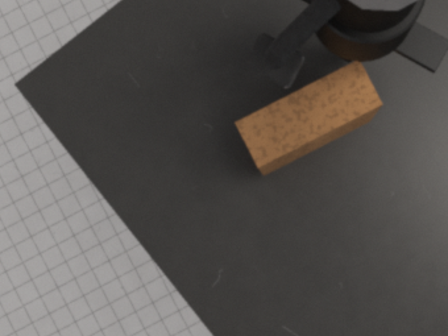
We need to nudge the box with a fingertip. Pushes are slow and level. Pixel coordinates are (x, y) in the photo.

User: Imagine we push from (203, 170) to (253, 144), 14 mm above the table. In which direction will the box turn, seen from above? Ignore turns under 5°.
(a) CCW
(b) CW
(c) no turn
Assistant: c
